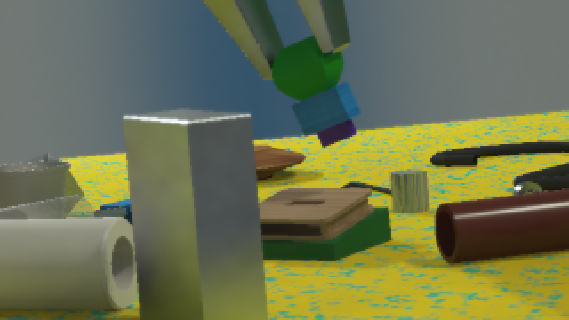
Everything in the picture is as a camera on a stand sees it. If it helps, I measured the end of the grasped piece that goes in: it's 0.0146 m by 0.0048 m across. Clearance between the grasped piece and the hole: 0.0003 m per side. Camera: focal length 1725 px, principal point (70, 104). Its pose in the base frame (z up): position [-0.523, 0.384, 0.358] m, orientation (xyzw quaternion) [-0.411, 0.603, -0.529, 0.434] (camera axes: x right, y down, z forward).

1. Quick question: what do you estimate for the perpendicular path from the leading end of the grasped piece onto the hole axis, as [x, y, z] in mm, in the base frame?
[-4.6, 20.2, -2.7]
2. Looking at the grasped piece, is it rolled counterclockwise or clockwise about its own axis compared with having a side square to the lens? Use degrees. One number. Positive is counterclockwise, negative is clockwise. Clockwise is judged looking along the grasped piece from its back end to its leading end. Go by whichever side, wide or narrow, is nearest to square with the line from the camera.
-31
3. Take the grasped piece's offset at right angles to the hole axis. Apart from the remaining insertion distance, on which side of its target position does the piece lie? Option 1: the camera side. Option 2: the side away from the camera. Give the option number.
2
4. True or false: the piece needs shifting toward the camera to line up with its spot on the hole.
True
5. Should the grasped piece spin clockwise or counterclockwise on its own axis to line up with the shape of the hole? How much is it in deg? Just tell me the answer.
0°
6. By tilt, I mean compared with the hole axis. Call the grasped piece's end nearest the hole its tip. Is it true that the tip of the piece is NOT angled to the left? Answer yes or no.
yes
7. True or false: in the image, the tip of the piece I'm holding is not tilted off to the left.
True
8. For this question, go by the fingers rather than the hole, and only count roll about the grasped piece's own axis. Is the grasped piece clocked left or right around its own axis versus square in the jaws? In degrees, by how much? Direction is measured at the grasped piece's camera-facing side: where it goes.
0°
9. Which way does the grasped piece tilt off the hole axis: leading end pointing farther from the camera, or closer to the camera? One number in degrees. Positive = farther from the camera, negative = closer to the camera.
-10
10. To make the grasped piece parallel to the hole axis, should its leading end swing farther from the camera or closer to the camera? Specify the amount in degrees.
10° farther
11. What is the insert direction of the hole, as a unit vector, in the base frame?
[0.08, -0.11, -0.99]
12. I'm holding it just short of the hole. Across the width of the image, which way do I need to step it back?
To the left.
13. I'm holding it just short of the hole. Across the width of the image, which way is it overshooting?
To the right.
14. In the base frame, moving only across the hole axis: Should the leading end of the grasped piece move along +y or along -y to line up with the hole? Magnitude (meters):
0.0202 m +y
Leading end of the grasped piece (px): (340, 140)
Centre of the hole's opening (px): (304, 202)
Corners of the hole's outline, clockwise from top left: (283, 204), (290, 200), (326, 200), (319, 204)
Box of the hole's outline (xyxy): [283, 200, 326, 204]
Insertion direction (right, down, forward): [0.17, 0.97, 0.18]
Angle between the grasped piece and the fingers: 0°
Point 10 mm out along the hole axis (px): (301, 177)
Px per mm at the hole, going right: 2.7
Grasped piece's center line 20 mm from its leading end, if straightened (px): (332, 90)
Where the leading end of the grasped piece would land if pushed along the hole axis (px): (347, 188)
